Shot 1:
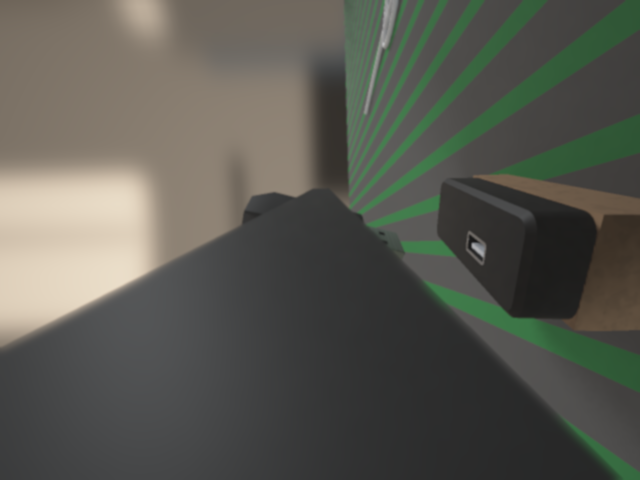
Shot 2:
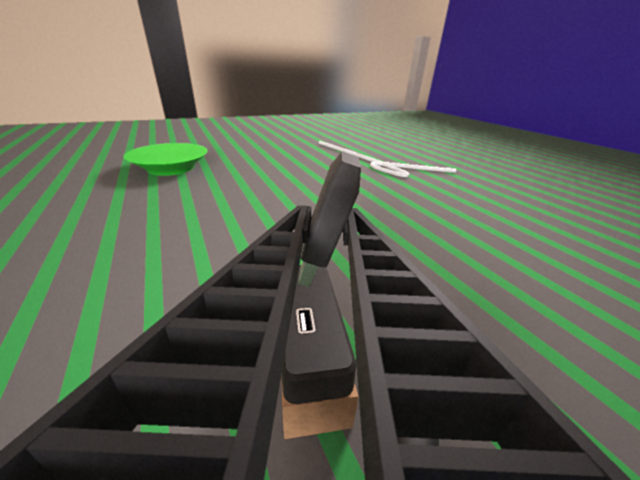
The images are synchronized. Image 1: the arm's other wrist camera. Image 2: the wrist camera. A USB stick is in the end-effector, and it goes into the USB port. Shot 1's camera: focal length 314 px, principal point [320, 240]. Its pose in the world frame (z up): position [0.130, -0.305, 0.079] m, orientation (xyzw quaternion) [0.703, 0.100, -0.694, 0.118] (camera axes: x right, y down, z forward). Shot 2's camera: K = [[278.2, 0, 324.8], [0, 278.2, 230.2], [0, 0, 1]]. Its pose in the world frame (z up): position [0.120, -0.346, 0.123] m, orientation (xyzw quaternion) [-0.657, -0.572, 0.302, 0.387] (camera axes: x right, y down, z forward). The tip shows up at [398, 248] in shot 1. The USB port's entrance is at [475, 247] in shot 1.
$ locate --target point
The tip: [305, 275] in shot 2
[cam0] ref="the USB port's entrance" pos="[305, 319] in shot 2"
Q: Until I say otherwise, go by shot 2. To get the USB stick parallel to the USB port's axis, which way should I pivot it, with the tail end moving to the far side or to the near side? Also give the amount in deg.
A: Far side, 6 deg

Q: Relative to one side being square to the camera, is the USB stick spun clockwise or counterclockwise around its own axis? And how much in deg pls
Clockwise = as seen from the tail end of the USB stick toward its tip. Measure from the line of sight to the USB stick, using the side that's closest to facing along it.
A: Counterclockwise, 8 deg

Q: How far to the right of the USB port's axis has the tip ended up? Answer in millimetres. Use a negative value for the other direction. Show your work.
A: Tip at [305, 275], USB port at [305, 319]
Gap along the axis ≈ 22.8 mm
Pushed straight in, it lands at [305, 322]
Its miss has a component of 0.2 px right
Scale that way ≈ 2.45 px/mm
Offset = 0.2 / 2.45 = 0.1 mm
Answer: 0.1

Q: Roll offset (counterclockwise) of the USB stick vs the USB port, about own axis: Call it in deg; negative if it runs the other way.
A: -11
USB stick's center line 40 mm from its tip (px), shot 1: [267, 216]
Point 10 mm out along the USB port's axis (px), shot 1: [440, 246]
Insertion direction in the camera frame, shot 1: [1.00, 0.01, -0.10]
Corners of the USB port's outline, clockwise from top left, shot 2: [298, 310], [309, 309], [313, 330], [300, 331]
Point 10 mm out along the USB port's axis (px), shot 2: [305, 300]
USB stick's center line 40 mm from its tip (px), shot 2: [343, 177]
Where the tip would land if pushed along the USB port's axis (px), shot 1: [477, 249]

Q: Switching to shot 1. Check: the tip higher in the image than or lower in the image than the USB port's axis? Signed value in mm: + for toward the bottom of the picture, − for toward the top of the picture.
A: 0.5
